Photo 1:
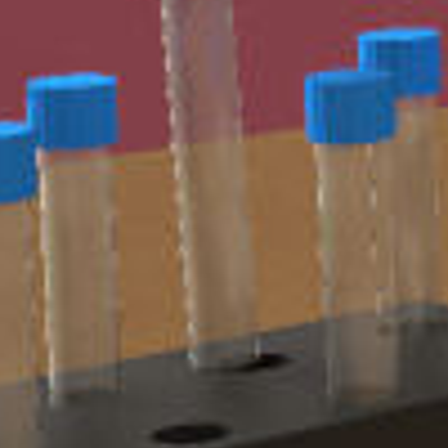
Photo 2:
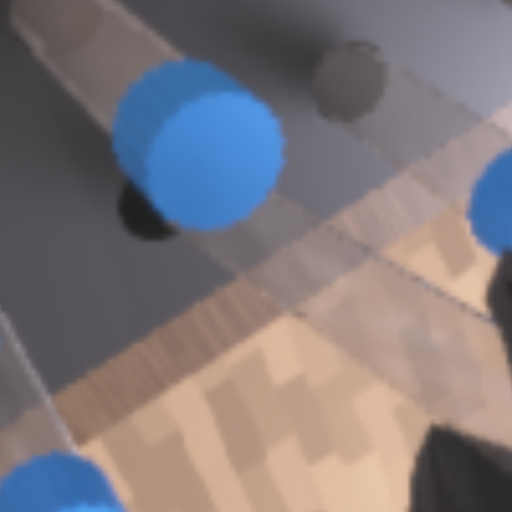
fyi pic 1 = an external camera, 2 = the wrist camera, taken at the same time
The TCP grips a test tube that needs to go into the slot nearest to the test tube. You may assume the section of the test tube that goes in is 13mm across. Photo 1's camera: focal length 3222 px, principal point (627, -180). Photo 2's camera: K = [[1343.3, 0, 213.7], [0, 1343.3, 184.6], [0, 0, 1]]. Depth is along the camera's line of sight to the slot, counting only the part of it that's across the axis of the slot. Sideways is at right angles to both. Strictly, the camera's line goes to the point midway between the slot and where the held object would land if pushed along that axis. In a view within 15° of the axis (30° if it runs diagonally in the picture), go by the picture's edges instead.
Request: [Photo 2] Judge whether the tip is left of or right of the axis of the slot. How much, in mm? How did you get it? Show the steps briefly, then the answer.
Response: Tip at (194, 193), slot at (160, 201)
Gap along the axis ≈ 0.9 mm
Pushed straight in, it lands at (192, 191)
Its miss has a component of 30.6 px right
Scale that way ≈ 6.28 px/mm
Offset = 30.6 / 6.28 = 4.9 mm
Answer: 4.9 mm right
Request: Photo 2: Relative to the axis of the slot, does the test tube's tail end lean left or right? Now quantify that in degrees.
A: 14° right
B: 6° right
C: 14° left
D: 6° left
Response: B
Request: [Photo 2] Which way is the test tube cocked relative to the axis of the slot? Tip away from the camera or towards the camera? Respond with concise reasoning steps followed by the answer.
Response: Tip at (194, 193)
50 mm back along its center line: (358, 299)
If it were straight, that would be at (341, 346)
The difference has a component of 19.8 px towards the camera
At about 5.94 px/mm, that's 19.8 / 5.94 = 3.3 mm
Its tail end leans asin(3.3 / 50) = 4° that way, so its tip points away from the camera
Answer: away
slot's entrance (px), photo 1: (254, 362)
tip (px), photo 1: (226, 361)
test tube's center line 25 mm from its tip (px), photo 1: (215, 236)
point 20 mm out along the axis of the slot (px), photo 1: (250, 259)
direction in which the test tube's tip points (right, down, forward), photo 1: [0.05, 0.98, 0.20]
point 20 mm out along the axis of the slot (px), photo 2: (208, 255)
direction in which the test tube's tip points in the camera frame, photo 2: [-0.43, -0.27, 0.86]
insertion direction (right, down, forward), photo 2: [-0.39, -0.39, 0.84]
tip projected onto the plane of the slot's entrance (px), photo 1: (226, 365)
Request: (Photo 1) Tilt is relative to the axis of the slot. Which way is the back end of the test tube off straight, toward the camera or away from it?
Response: Toward the camera, by 7°.
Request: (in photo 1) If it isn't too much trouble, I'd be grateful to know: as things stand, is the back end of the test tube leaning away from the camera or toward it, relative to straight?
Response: Toward
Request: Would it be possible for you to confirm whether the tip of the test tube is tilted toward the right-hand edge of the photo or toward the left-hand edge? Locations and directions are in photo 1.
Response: It is tilted toward the right-hand edge.
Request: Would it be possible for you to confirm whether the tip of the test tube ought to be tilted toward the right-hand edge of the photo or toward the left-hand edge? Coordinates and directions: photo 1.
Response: It ought to be tilted toward the left-hand edge.
